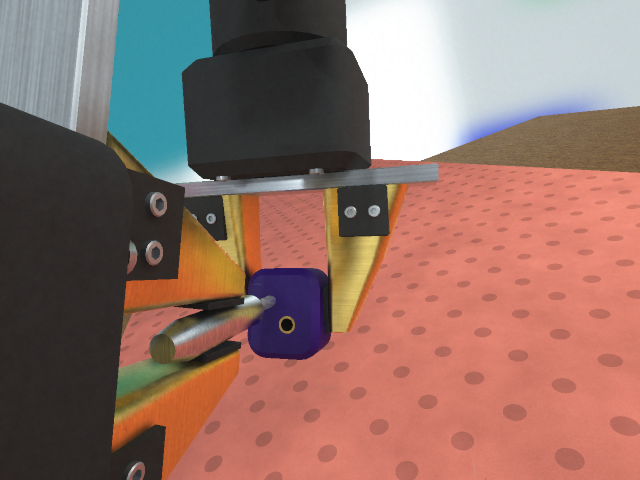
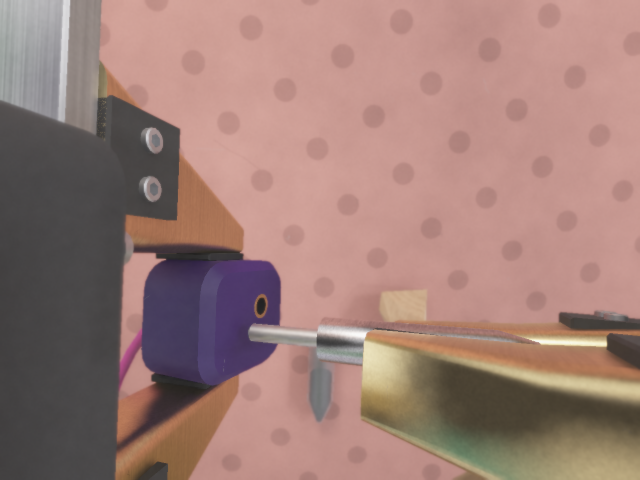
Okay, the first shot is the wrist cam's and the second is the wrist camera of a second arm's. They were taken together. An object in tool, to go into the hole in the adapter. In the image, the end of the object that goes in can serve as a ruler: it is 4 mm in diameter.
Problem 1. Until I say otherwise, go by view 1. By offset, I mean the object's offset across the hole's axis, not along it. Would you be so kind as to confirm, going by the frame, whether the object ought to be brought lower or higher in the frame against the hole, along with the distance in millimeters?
Lower, 9.7 mm

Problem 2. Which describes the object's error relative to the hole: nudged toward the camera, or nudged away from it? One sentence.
It's nudged away from the camera.

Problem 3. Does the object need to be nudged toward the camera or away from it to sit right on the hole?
Toward it

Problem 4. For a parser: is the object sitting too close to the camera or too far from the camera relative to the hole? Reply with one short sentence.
It is too far from the camera.

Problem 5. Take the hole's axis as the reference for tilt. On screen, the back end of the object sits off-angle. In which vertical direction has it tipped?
Down

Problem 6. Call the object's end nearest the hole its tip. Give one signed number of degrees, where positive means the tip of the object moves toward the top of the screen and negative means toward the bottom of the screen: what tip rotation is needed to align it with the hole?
-5

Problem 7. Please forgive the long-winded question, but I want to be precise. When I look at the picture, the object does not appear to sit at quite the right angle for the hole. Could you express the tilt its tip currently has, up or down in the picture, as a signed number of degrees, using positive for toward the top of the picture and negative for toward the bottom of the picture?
+5°
